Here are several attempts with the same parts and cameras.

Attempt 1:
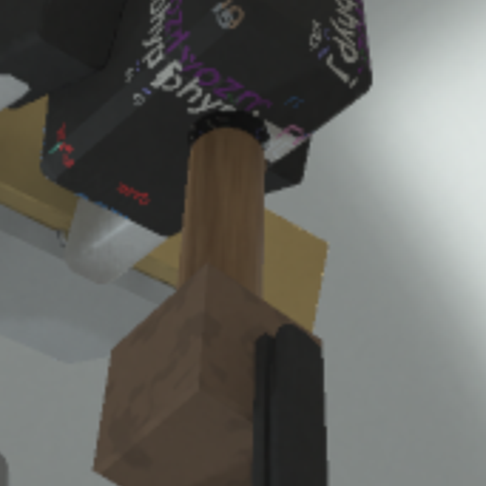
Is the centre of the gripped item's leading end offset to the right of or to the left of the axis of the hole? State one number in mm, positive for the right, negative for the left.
-0.2

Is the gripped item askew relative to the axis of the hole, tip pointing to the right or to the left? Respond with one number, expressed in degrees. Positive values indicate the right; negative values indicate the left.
2.4

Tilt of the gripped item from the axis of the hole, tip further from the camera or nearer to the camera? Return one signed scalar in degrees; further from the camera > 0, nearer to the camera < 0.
14.3
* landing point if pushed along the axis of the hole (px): [227, 138]
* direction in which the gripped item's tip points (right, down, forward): [0.00, -0.51, 0.86]
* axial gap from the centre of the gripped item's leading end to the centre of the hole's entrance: 2.5 mm

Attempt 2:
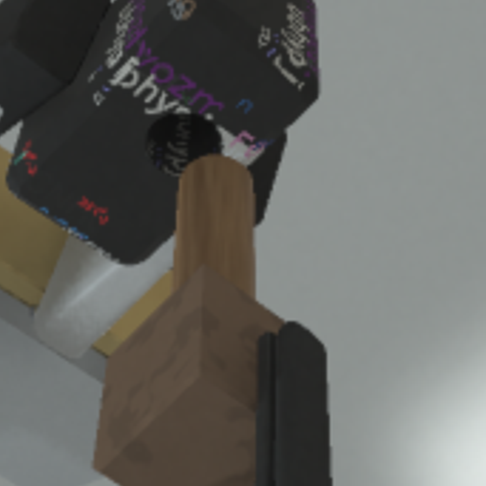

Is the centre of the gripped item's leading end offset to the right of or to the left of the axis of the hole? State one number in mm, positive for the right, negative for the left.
4.4

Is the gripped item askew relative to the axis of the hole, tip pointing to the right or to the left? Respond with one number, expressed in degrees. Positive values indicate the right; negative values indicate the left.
-1.3

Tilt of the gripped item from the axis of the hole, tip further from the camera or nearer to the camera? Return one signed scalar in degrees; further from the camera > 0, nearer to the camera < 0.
5.6
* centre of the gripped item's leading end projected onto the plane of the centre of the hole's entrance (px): [219, 141]
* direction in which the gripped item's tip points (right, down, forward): [-0.03, -0.42, 0.91]
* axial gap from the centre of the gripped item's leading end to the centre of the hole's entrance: 8.8 mm

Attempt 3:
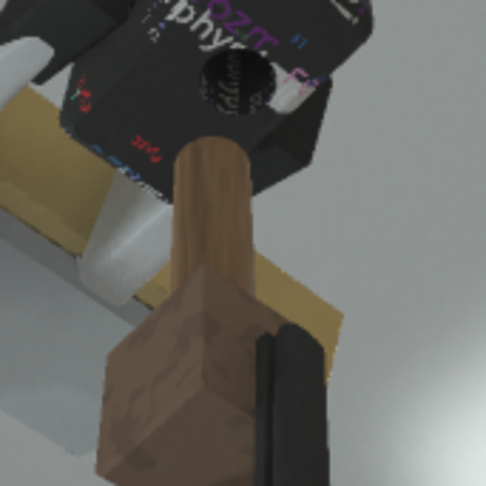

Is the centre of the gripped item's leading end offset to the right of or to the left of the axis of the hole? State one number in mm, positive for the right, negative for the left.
-2.6

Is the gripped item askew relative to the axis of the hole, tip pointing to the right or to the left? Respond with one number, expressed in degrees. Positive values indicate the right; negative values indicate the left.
-2.4

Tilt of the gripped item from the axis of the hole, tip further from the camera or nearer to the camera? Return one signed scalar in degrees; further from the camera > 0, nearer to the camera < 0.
1.8
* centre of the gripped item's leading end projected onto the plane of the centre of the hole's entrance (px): [217, 102]
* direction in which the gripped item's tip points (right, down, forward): [-0.05, -0.48, 0.88]
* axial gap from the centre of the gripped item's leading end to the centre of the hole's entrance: 13.6 mm

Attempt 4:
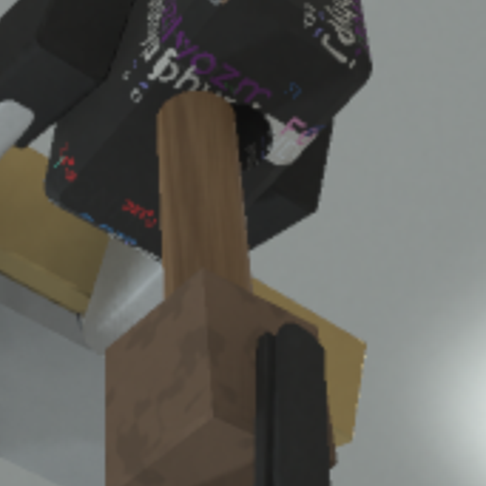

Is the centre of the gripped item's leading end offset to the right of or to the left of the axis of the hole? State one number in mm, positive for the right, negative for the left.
-4.3

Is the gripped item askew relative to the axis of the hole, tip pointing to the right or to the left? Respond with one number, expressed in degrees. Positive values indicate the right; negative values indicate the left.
-3.9

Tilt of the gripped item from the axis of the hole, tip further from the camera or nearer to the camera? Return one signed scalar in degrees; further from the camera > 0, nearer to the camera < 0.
-7.5
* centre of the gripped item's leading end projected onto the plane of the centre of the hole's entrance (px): [195, 109]
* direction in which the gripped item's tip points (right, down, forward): [-0.10, -0.64, 0.77]
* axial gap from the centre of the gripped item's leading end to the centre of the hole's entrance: 0.6 mm

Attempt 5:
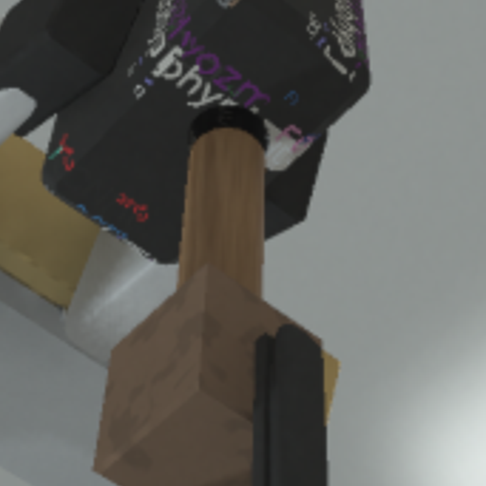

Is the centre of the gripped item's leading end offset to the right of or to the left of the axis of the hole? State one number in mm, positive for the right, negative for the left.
0.0

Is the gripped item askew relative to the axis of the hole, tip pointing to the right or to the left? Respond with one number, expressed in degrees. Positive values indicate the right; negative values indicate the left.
0.0

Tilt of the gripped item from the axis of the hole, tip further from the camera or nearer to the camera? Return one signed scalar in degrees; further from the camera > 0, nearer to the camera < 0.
0.0
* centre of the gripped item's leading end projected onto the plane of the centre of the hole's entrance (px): [228, 139]
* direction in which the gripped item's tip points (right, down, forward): [0.00, -0.51, 0.86]
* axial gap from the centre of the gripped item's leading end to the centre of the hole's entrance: 3.1 mm

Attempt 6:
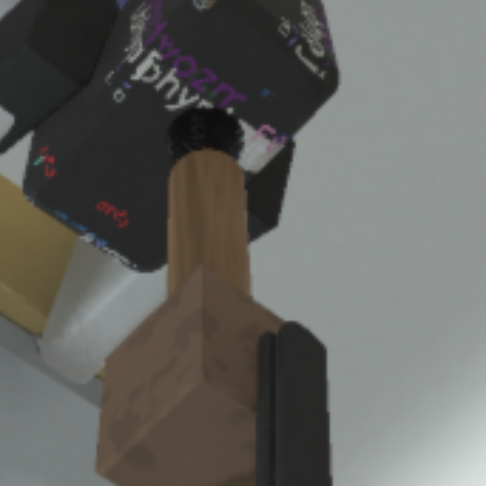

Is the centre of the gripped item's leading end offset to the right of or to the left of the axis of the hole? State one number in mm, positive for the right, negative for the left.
0.1

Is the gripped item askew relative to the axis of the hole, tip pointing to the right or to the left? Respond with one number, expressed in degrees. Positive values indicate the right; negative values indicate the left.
0.3

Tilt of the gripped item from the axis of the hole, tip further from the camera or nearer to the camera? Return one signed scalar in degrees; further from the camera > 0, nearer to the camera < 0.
0.1
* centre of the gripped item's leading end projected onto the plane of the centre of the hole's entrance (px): [205, 142]
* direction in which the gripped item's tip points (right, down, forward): [-0.06, -0.44, 0.90]
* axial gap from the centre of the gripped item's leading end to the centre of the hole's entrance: 8.3 mm

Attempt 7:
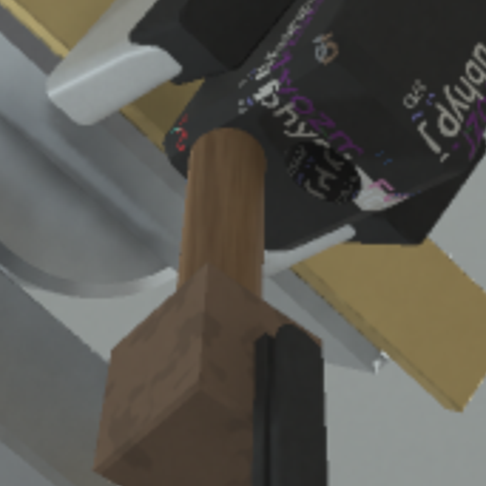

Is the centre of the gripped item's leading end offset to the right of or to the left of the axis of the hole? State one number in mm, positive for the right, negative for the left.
-10.9

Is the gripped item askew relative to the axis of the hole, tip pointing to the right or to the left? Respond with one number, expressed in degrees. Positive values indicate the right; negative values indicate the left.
-17.4

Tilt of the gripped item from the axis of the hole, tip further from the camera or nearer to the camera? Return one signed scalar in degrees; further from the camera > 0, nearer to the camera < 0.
23.3
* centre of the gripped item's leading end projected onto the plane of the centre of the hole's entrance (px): [236, 139]
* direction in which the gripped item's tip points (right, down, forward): [0.00, -0.51, 0.86]
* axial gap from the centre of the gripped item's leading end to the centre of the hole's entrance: 2.5 mm
